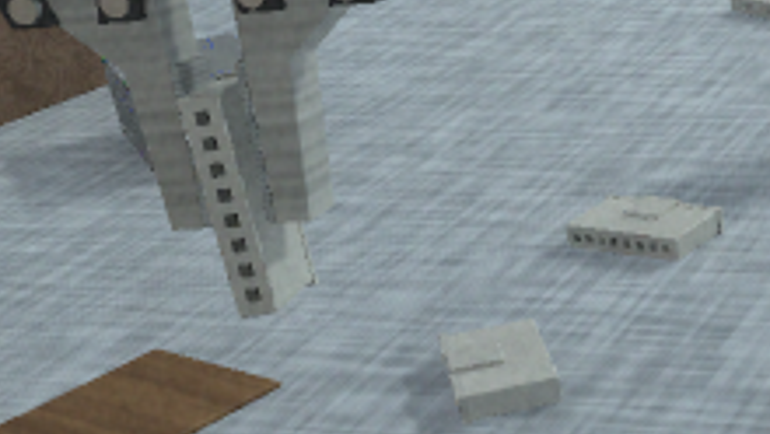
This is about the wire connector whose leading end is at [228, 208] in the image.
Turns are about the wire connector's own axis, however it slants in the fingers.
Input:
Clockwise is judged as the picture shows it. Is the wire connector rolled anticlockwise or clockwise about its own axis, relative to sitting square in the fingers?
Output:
anticlockwise

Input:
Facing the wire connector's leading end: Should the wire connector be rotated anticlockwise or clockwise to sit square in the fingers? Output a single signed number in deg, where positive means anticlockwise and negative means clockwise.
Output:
-4.1

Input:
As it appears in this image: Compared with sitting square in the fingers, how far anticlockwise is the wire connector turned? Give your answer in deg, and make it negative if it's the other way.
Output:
+4.1

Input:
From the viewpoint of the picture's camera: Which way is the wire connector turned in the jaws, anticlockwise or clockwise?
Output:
anticlockwise
